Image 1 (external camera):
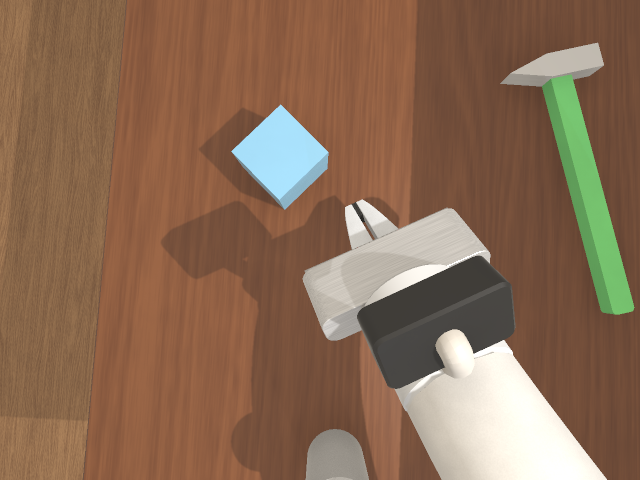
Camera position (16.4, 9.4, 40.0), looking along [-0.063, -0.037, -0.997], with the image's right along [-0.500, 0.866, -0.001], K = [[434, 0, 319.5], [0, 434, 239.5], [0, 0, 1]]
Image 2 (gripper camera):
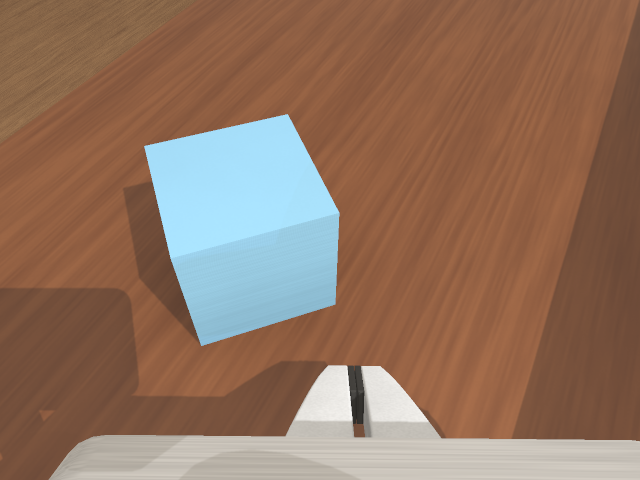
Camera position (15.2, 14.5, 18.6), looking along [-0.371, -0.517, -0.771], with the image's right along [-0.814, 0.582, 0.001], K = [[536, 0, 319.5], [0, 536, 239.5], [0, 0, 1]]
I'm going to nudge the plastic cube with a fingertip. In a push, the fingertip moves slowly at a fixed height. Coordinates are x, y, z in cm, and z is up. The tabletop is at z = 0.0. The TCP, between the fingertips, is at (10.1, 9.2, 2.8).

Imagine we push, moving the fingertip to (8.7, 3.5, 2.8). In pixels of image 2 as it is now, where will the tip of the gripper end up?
(291, 243)

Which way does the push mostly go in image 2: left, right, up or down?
up

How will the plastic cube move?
It slides, and turns counterclockwise by about 10° (seen from above).

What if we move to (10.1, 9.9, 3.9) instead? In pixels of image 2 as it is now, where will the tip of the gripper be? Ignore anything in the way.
(369, 381)

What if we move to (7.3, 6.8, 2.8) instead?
(376, 285)

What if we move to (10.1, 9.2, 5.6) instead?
(359, 336)

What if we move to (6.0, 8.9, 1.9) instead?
(438, 321)
